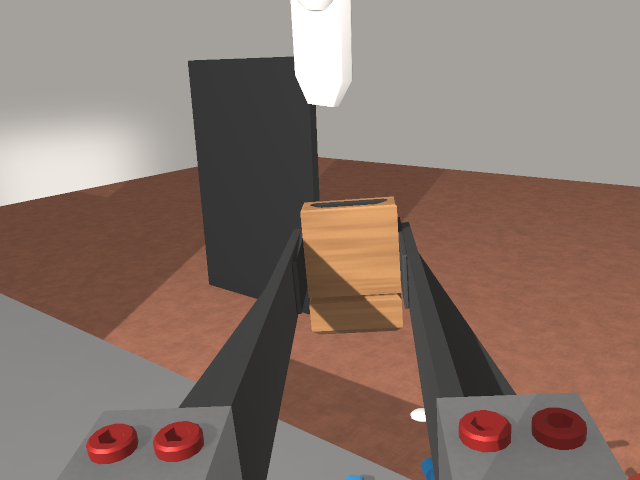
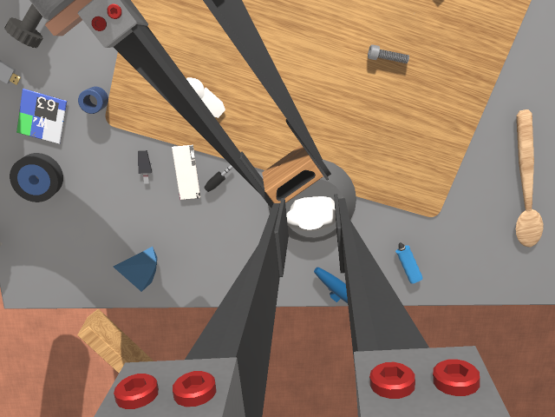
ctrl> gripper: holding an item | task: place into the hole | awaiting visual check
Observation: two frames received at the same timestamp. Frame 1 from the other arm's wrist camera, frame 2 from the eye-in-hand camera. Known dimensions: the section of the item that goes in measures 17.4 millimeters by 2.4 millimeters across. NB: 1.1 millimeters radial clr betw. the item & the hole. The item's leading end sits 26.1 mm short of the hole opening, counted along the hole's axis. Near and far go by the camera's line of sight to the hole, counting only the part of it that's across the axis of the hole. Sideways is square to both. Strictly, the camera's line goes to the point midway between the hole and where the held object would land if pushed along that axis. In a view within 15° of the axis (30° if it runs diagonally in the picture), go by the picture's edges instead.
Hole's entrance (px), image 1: [348, 203]
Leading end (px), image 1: [321, 104]
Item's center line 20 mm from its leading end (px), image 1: [318, 23]
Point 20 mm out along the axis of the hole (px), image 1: [342, 127]
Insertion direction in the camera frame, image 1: [0.09, 0.95, 0.29]
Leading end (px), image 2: [313, 198]
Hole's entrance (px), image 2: [294, 184]
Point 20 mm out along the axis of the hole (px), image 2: [298, 197]
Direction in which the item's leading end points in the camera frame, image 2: [0.08, -0.20, 0.98]
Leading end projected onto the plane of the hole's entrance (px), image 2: [306, 181]
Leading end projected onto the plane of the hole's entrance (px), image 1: [330, 202]
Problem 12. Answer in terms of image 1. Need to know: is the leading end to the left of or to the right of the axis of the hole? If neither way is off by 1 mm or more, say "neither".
Left
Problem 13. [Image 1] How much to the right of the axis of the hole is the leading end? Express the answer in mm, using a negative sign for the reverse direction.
-5.0
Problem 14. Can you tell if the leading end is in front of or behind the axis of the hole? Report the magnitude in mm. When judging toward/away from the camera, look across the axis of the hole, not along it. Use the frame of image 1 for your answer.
Behind, 2.3 mm
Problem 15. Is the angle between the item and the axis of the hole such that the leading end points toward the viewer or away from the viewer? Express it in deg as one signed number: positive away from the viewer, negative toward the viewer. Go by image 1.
+10
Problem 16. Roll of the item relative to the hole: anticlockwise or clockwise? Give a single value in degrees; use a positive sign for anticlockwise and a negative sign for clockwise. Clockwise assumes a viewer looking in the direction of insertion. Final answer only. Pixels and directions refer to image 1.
-30
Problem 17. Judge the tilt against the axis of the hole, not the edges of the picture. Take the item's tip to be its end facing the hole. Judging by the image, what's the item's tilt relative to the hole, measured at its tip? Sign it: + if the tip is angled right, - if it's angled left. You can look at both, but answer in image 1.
-2°
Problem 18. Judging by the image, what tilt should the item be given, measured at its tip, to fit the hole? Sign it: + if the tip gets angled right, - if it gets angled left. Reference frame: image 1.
2°
